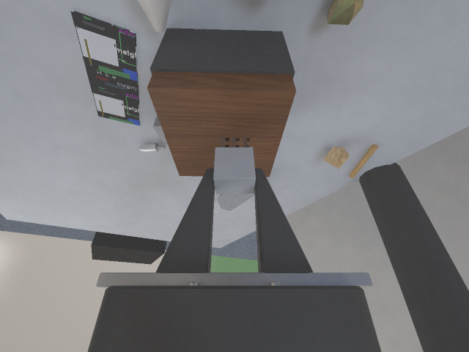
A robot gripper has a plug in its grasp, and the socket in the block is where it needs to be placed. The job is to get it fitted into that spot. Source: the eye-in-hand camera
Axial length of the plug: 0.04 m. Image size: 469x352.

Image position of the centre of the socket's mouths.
(237, 143)
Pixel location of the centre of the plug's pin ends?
(233, 141)
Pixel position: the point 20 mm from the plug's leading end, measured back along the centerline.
(234, 162)
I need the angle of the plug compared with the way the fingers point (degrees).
6
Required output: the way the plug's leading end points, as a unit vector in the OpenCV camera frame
[-0.01, -0.80, 0.60]
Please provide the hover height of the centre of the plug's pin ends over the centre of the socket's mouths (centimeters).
0.70
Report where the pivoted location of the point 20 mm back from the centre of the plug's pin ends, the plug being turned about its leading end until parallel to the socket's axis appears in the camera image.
(234, 163)
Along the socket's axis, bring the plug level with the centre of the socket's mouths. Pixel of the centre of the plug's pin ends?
(233, 134)
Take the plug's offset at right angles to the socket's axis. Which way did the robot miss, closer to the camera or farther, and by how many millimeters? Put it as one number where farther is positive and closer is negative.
-9.5 mm
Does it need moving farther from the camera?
Yes.
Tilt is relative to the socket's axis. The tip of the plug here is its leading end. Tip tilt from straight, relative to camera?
4° away from the camera.
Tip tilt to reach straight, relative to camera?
4° toward the camera.
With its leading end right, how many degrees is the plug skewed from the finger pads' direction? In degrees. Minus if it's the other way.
-1
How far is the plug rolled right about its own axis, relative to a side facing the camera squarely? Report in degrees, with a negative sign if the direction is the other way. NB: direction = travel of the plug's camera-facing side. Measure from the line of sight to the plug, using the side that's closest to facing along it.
0
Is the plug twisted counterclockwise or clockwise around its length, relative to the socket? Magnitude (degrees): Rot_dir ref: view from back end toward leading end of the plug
1° counterclockwise
